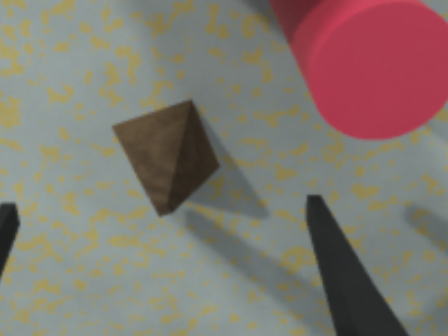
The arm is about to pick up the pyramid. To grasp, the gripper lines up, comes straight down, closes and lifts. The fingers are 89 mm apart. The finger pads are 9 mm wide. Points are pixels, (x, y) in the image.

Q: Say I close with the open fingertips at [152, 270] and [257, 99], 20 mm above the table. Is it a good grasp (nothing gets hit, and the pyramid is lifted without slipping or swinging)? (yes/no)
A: no
